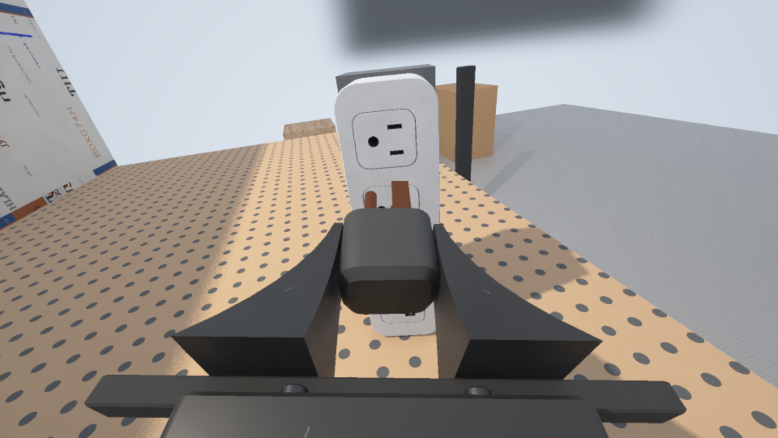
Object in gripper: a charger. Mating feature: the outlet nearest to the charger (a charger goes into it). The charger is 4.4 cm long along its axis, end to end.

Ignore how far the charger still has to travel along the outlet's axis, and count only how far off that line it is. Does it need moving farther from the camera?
No.

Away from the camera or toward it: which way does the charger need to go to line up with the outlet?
toward

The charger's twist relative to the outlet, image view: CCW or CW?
CW

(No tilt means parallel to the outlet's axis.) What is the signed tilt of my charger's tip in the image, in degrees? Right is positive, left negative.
-5°

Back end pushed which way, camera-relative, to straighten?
Toward the camera.

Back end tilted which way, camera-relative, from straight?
Away from the camera.

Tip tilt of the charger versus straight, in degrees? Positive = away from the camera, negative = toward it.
-17°

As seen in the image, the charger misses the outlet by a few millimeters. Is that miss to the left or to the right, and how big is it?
To the right, 3 mm

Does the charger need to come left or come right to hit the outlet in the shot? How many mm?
Left, 3 mm

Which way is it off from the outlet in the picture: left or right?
Right
